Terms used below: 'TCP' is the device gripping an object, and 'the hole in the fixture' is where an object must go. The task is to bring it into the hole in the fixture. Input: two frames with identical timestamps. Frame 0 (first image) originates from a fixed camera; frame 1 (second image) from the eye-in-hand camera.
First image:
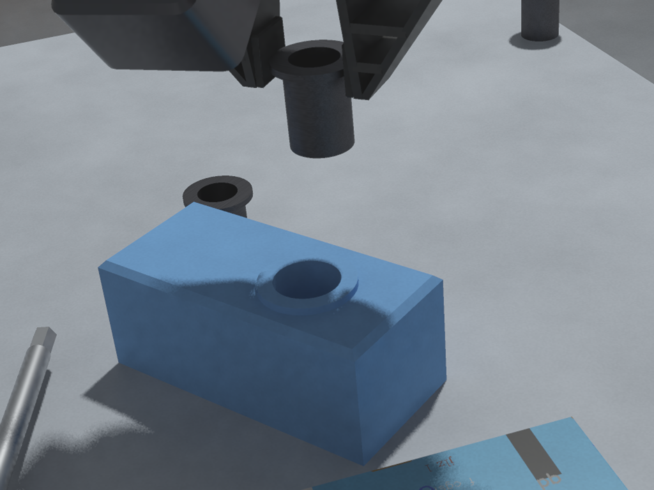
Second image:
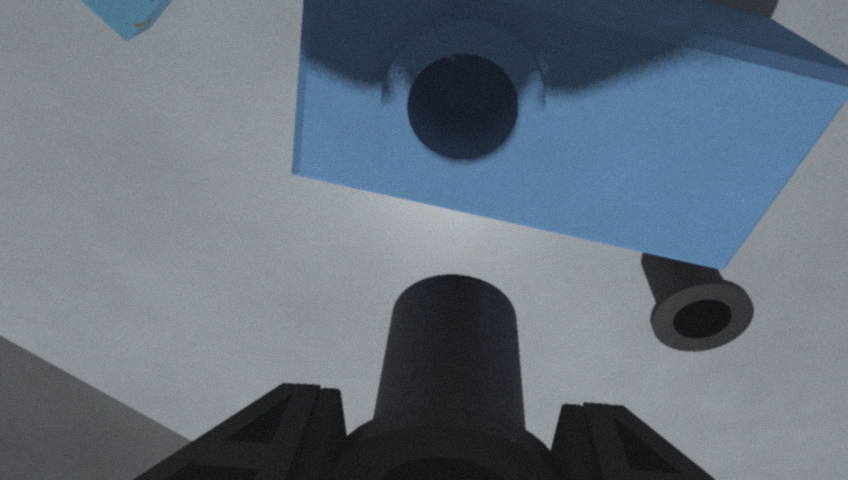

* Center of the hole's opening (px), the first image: (306, 279)
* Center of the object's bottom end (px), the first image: (322, 143)
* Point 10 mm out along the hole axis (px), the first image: (303, 247)
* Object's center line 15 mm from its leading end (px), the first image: (317, 91)
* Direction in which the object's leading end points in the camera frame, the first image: [0.08, 0.85, 0.52]
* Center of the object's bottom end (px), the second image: (453, 321)
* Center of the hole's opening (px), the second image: (462, 109)
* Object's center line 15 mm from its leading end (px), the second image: (449, 414)
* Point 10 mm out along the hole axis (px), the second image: (460, 136)
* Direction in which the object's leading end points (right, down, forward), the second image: [0.08, -0.59, 0.80]
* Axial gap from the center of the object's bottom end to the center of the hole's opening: 32 mm
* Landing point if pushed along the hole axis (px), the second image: (459, 198)
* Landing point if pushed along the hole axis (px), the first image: (331, 246)
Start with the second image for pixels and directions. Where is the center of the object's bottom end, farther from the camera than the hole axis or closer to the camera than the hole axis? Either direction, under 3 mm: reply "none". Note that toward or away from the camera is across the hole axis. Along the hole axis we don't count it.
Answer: Farther
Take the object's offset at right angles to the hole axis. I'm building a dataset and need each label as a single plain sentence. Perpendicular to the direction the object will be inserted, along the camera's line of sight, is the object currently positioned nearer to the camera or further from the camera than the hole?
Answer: It is positioned further from the camera.
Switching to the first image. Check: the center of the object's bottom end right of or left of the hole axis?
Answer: Right
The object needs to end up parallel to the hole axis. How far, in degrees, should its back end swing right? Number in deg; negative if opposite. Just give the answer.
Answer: 0
